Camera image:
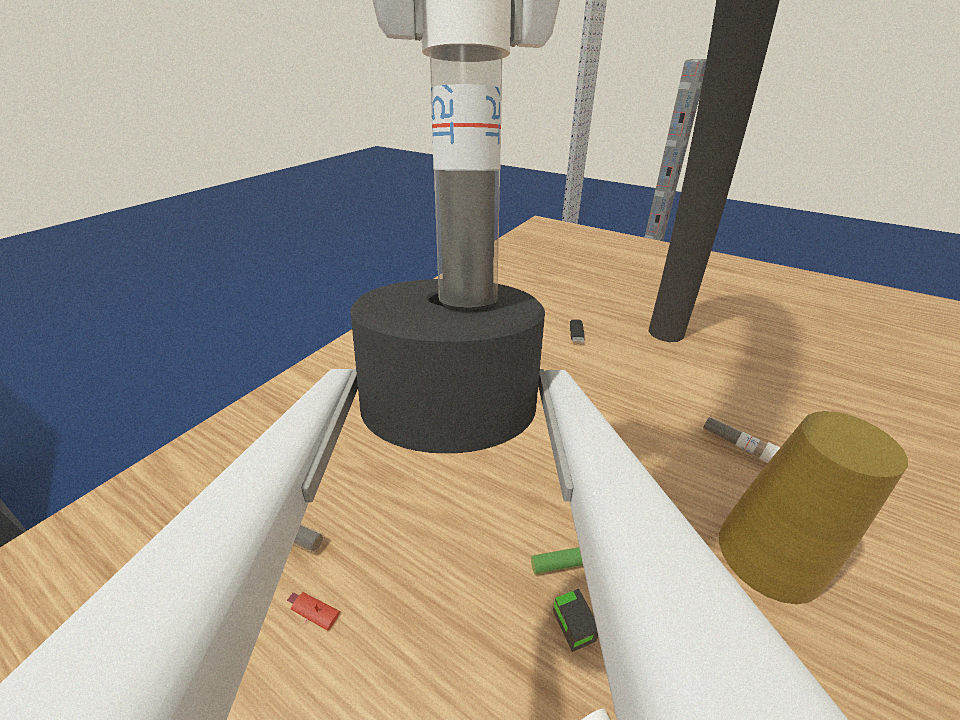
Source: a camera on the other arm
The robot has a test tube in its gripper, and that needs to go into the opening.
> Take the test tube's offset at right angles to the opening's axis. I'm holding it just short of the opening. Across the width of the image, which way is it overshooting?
To the right.
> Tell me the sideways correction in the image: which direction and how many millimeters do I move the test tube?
Left, 2.3 mm
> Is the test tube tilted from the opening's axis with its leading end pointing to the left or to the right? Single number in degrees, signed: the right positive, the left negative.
1
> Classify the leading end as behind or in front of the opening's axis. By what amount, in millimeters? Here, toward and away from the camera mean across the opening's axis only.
In front, 5.8 mm
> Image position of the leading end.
x=468, y=301
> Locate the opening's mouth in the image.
x=459, y=297
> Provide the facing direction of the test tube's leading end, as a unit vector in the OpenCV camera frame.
[-0.01, 0.91, 0.42]
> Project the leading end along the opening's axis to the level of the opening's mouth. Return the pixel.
x=468, y=304
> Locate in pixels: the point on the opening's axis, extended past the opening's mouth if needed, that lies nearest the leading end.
x=459, y=295
